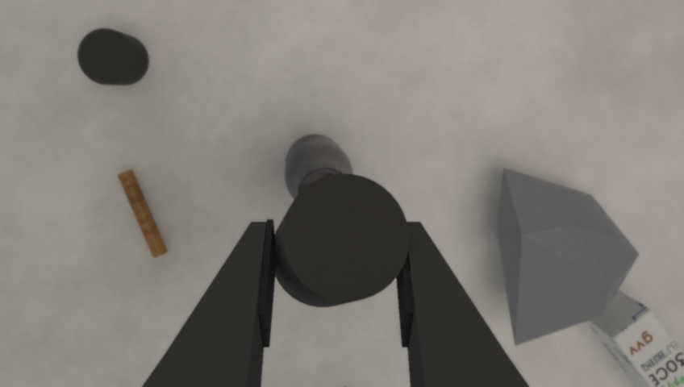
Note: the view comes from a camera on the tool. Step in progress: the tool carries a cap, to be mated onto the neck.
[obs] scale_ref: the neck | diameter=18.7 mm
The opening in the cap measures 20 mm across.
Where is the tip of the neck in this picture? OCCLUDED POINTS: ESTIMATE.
[325, 194]

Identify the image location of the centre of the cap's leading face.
[322, 254]

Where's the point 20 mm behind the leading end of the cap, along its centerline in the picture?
[337, 243]

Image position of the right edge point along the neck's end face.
[352, 194]

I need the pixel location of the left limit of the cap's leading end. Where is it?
[270, 254]

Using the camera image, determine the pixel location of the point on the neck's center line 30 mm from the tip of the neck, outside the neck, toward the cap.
[330, 209]

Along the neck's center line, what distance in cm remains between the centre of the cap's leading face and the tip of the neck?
Can't tell exactly when looking along the axis: probably 6.70 to 9.10 cm. A look from the side would help.

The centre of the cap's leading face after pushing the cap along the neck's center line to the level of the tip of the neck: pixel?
[312, 200]

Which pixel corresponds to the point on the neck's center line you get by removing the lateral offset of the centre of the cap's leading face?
[342, 246]

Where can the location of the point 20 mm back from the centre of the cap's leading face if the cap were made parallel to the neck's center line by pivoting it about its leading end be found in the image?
[327, 278]

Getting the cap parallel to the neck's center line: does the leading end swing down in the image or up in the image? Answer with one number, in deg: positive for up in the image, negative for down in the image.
20

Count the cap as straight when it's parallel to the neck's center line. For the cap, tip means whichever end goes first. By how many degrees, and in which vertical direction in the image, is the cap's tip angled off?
20° down

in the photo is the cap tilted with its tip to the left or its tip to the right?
left

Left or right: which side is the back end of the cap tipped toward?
Right

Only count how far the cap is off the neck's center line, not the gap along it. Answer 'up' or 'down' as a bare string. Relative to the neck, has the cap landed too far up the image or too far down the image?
down

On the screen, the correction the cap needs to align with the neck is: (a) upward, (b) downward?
(a) upward
